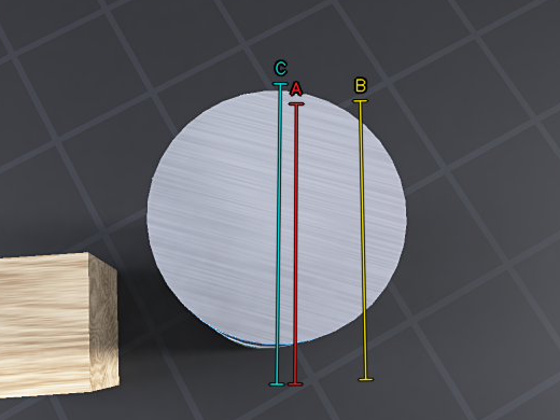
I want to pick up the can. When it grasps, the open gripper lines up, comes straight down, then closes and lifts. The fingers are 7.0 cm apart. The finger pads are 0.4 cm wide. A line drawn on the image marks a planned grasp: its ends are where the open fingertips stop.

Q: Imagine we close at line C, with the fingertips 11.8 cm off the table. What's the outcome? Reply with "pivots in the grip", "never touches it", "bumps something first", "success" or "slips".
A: success
